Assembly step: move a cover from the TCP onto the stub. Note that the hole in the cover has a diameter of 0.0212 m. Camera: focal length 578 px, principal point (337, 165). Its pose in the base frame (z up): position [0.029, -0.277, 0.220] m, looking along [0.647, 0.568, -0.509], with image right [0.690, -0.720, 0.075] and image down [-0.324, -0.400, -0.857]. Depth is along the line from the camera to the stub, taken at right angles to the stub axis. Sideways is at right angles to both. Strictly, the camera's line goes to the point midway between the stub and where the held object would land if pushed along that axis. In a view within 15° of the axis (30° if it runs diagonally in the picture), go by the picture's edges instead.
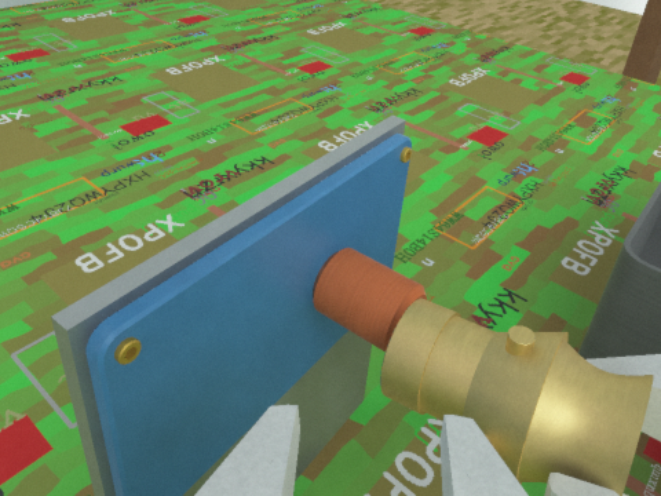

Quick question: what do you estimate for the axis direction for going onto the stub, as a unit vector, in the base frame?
[-0.13, 0.99, 0.00]

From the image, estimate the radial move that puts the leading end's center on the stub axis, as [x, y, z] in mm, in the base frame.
[5.7, 0.7, 3.2]

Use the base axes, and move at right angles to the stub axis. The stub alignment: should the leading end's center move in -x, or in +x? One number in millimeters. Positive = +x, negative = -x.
5.7

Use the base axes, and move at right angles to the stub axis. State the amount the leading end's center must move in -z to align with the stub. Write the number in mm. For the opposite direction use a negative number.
-3.2

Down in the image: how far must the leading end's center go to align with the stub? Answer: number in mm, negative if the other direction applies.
-6.4
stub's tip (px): (411, 322)
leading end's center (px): (404, 346)
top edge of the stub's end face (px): (425, 295)
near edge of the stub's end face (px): (404, 317)
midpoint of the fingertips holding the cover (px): (562, 428)
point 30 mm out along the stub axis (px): (516, 381)
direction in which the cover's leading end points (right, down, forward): [-0.83, -0.25, 0.49]
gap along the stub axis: 1.8 mm
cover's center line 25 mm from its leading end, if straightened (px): (492, 398)
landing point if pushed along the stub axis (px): (399, 343)
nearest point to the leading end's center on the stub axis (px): (417, 325)
